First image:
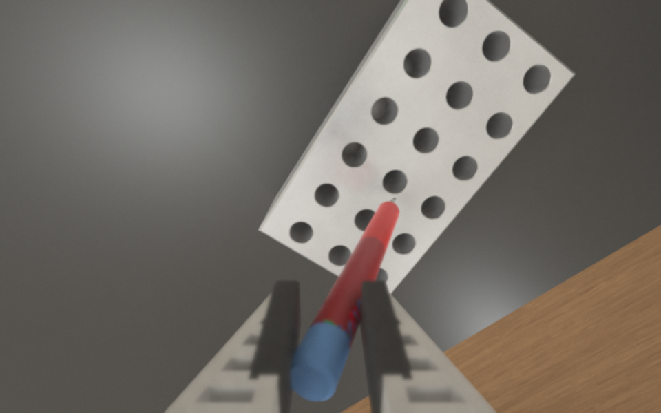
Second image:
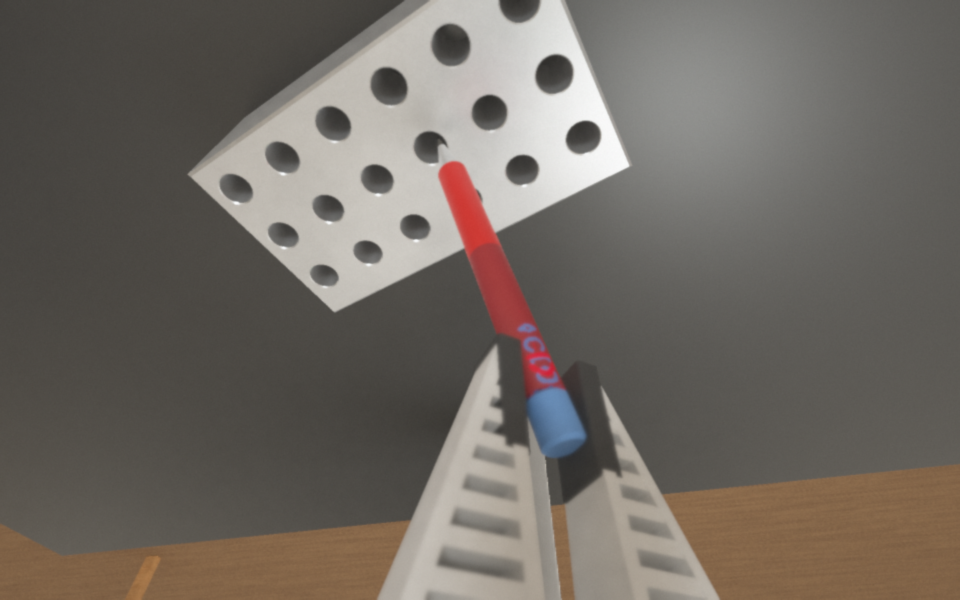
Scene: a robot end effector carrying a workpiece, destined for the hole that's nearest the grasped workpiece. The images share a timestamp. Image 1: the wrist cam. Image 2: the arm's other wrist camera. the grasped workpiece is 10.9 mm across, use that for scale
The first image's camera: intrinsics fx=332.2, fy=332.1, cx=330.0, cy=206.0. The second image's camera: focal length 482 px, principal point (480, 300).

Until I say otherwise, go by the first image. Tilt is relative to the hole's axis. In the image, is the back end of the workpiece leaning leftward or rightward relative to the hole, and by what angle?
Leftward, 18°
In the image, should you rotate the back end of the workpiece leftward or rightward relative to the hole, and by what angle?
Rightward, 18°
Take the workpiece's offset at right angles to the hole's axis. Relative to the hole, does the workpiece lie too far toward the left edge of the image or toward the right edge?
It lies too far toward the left edge.
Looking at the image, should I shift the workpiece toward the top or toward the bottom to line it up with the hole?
Shift it toward the top of the image.
